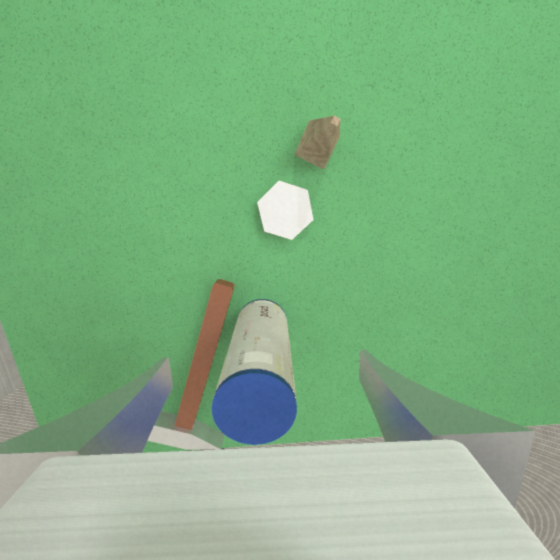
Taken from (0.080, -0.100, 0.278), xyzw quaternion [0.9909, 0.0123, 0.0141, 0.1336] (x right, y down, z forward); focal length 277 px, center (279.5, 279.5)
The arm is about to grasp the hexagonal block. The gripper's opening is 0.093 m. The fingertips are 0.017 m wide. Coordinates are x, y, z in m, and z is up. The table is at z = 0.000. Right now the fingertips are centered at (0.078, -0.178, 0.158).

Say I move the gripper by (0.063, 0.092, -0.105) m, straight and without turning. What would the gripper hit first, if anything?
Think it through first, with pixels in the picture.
Path of the gripper's tip: (265, 368) to (351, 187)
Height above the table: 0.158 m to 0.053 m
Nothing is in the way.
Answer: Nothing

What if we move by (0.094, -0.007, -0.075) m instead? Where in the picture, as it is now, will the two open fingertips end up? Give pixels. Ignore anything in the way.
(330, 323) and (450, 319)

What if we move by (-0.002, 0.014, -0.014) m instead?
(173, 331) and (349, 325)

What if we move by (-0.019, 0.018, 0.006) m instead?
(119, 344) and (326, 337)

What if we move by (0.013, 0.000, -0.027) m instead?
(210, 344) and (367, 338)
